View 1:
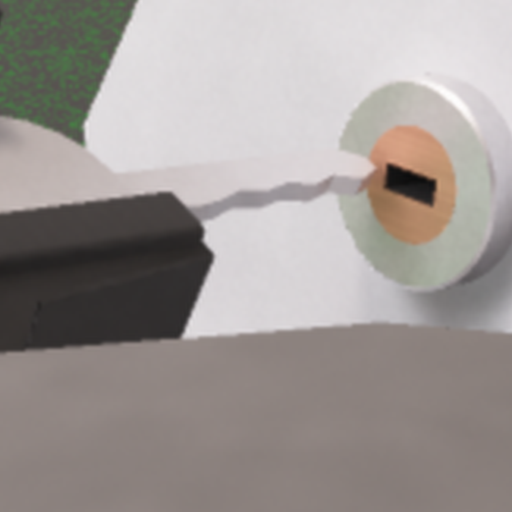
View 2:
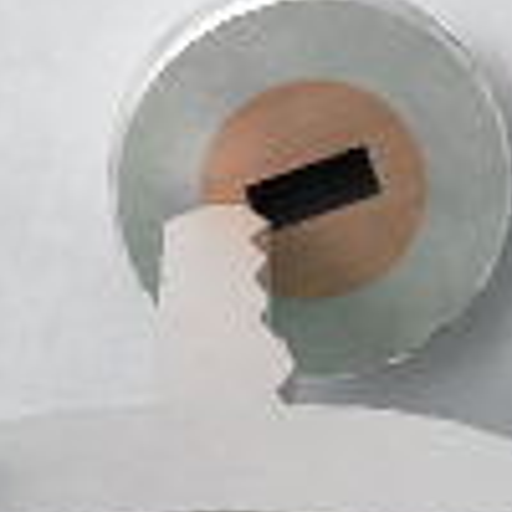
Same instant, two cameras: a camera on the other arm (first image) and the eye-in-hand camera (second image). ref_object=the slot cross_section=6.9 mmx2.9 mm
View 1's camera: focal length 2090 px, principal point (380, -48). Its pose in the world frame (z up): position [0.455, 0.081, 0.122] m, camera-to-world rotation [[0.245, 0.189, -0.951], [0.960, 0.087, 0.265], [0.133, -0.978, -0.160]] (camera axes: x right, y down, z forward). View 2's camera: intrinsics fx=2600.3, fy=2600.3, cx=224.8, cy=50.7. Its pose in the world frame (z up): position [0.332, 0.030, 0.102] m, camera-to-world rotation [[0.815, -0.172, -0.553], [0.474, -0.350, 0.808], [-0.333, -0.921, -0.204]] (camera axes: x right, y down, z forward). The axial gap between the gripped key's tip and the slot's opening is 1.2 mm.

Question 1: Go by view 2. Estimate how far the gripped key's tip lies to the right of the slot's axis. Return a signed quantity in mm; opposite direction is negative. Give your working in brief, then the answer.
Tip at (225, 226), slot at (312, 190)
Gap along the axis ≈ 1.2 mm
Pushed straight in, it lands at (224, 220)
Its miss has a component of 93.5 px to the left
Scale that way ≈ 18.63 px/mm
Offset = 93.5 / 18.63 = 5.0 mm
Answer: -5.0

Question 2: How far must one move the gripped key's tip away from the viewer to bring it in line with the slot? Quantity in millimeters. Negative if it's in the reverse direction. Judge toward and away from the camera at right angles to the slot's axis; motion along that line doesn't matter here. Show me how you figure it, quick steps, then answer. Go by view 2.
View 2: tip at (225, 226), slot at (312, 190)
View 1: tip at (367, 171), slot at (410, 184)
Let g be the gap along the axis, d the offset away from view 2's camera, and s the offset to the right in view 2
s ≈ -5.0 mm
In view 2 it looks 0.4 mm out along the axis: 0.26 g + 0.96 d + 0.07 s = 0.4
In view 1 it looks 4.2 mm out along the axis: 0.67 g + 0.36 d - 0.65 s = 4.2
Solving: g = 1.2 mm, d = 0.5 mm
Answer: -0.5

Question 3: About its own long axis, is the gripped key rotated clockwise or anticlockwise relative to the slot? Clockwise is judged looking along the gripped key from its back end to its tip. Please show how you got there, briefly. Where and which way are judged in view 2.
Across its tip, its midline runs from (207, 226) to (242, 226)
Matched to the slot, that would run from (208, 231) to (241, 220)
So it's rolled about 19° clockwise
Answer: Clockwise

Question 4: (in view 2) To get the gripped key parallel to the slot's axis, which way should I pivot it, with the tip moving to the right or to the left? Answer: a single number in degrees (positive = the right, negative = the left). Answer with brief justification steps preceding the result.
Tip at (225, 226)
30 mm back along its center line: (225, 427)
If it were straight, that would be at (261, 415)
The difference has a component of 38.0 px to the left
At about 23.82 px/mm, that's 38.0 / 23.82 = 1.6 mm
Its back end leans asin(1.6 / 30) = 3° that way, so its tip points to the right
Answer: -3
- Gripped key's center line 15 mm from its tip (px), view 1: (258, 185)
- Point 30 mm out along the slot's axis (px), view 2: (371, 367)
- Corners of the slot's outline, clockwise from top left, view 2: (243, 186), (364, 143), (382, 193), (261, 236)
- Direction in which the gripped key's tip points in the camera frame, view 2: [0.00, -0.22, 0.98]
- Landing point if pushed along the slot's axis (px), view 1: (374, 170)
